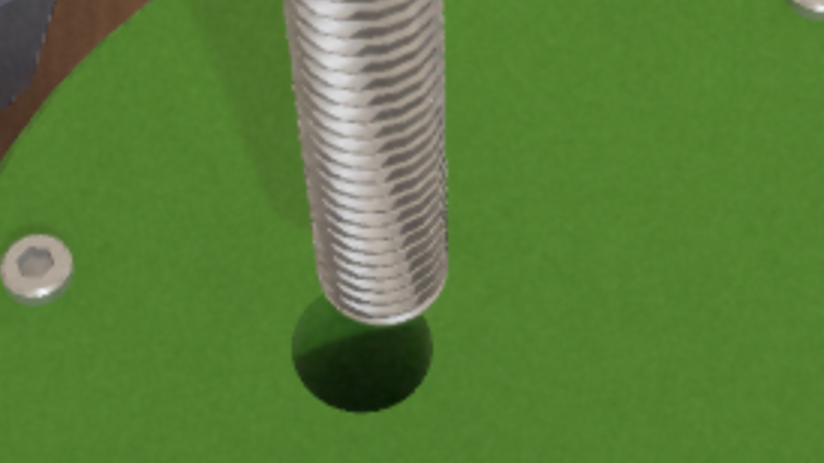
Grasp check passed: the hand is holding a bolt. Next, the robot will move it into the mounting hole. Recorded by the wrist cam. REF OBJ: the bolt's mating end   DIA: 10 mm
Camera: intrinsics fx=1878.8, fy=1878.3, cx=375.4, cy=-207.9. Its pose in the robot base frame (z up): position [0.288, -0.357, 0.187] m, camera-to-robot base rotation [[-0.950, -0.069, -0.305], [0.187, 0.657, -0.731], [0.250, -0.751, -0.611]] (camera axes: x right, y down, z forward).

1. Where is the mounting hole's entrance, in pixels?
(362, 346)

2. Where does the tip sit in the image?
(382, 268)

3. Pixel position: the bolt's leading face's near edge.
(382, 327)

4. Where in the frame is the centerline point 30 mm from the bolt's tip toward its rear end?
(364, 18)

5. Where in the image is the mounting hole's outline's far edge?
(363, 283)

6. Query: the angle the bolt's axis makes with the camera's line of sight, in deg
31°

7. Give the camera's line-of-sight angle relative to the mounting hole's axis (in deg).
28°

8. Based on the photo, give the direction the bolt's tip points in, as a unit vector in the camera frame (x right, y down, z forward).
[0.04, 0.70, 0.71]

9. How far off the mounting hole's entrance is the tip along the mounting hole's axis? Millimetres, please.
11.7 mm

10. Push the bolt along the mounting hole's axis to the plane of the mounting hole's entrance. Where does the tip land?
(381, 346)

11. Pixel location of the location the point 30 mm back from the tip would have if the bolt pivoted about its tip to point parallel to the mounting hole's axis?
(388, 18)

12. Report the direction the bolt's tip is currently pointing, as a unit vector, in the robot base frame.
[-0.30, -0.05, -0.95]

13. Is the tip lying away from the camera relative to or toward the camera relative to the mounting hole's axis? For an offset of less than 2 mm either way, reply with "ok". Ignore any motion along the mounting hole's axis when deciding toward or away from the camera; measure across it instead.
ok

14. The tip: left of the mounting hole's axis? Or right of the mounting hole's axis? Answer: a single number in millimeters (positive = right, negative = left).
1.5

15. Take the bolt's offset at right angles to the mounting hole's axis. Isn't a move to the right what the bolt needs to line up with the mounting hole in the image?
No

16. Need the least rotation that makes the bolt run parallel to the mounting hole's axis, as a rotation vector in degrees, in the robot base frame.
[0, -3, 0]
